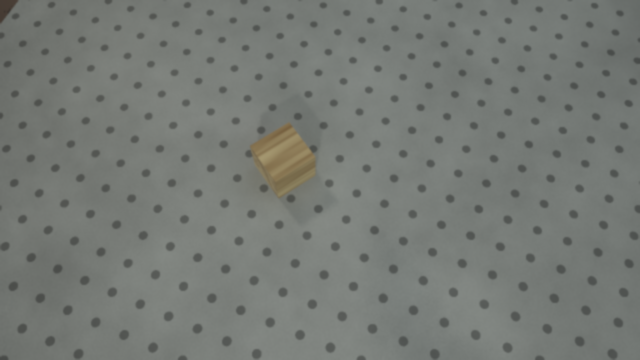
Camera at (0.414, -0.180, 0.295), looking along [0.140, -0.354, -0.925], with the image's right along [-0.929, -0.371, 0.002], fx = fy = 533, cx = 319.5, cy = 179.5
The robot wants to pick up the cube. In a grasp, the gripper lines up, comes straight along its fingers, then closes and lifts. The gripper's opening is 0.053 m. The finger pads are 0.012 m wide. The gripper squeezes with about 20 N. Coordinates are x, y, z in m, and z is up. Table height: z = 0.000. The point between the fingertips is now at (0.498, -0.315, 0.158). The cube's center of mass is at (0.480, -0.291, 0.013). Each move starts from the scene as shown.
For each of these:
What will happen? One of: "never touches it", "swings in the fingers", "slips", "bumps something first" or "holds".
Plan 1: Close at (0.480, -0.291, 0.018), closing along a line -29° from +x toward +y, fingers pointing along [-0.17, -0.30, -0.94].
holds
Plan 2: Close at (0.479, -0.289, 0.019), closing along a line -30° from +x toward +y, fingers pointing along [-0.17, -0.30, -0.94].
holds
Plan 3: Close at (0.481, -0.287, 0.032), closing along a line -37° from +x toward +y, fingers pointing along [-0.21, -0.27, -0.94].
never touches it
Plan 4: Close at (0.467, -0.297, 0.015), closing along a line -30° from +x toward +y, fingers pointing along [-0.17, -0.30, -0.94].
holds
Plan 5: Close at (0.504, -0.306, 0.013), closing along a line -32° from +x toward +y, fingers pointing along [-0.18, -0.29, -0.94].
bumps something first
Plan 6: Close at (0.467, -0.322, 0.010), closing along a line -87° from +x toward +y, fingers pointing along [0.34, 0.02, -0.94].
bumps something first
